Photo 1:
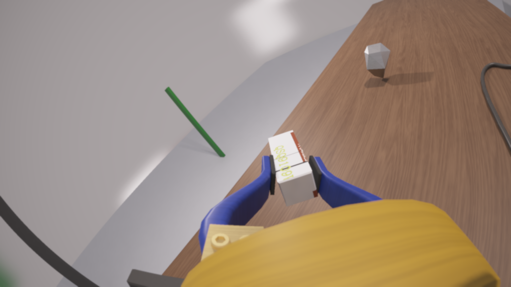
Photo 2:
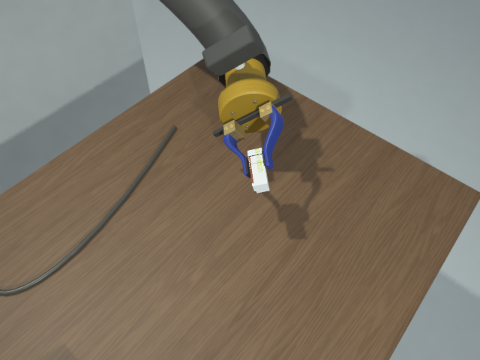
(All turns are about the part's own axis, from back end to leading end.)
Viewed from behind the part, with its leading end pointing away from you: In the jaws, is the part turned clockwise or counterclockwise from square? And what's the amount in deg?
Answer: counterclockwise, 21°

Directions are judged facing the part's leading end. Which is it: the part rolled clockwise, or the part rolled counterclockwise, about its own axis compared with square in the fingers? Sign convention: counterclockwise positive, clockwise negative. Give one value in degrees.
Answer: -21
